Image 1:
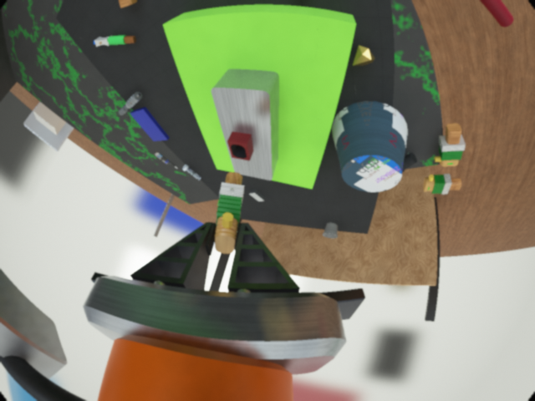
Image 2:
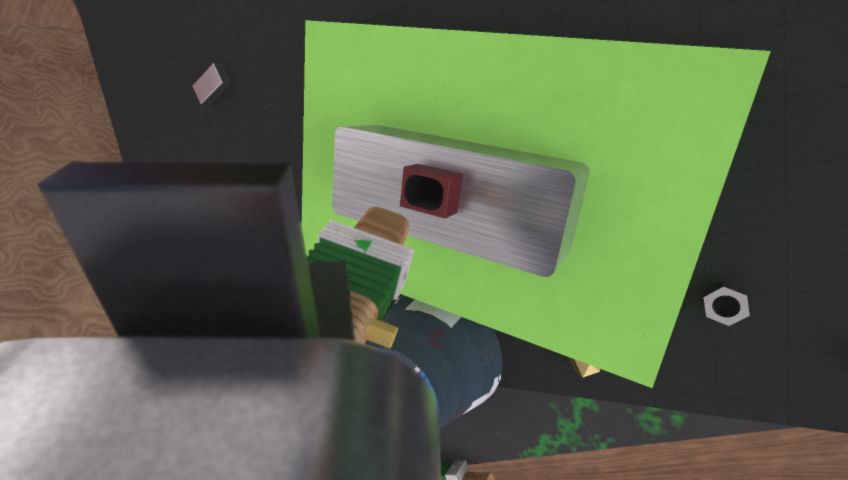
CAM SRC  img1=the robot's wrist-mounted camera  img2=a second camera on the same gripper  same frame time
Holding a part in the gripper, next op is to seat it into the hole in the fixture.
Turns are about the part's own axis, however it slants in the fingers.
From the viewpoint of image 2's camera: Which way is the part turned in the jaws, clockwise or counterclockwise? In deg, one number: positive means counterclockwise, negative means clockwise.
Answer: -12
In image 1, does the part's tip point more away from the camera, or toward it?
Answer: away
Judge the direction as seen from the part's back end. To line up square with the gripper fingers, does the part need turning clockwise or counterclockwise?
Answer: counterclockwise
